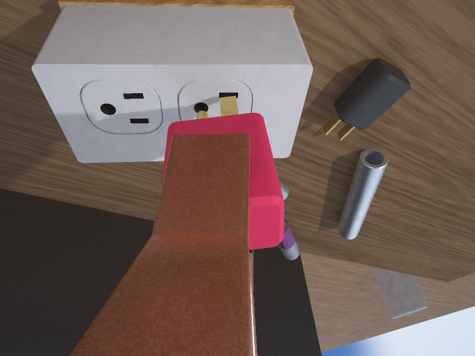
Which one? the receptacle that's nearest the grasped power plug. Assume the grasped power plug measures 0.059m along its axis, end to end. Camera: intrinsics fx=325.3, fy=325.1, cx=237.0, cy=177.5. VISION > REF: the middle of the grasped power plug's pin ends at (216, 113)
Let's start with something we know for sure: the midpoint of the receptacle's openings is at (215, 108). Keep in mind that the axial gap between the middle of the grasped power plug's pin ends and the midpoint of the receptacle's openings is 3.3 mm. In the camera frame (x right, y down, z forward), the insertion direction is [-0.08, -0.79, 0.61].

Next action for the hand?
Tilt the grasped power plug's rear end 8 deg to the far side, pivoting on its tip. Roll it 7 deg clockwise, as seen from its rear end. Then slide it straight in.

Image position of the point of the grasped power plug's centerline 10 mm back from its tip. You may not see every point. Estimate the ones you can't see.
(217, 127)

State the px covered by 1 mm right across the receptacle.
2.5

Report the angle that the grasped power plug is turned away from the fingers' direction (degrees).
15

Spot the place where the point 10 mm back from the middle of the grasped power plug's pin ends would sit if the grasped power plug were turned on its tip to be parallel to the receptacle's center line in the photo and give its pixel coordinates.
(217, 130)

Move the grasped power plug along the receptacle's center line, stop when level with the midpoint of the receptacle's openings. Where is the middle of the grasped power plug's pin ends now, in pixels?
(216, 107)
